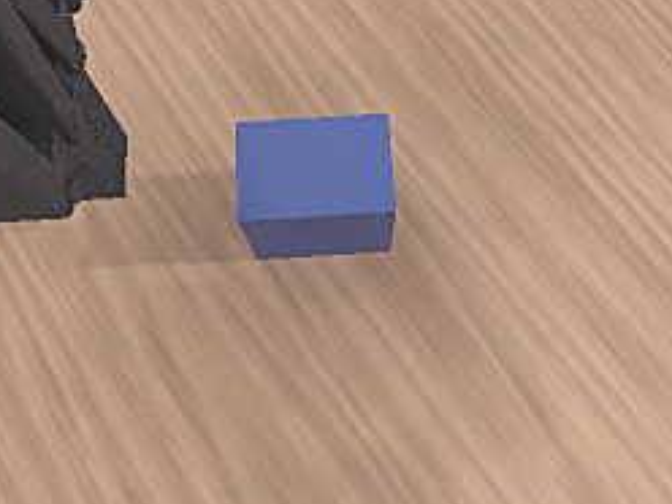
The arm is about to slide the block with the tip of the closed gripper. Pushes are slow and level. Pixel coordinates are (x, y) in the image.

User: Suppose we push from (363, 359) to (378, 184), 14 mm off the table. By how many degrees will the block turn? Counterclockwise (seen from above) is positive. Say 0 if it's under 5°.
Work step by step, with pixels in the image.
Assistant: In the image, it goes mostly up.
The center of mass is at (318, 191).
The push's line passes right of the center of mass.
Pushing up, right of the center of mass, turns it counterclockwise.
Answer: 35
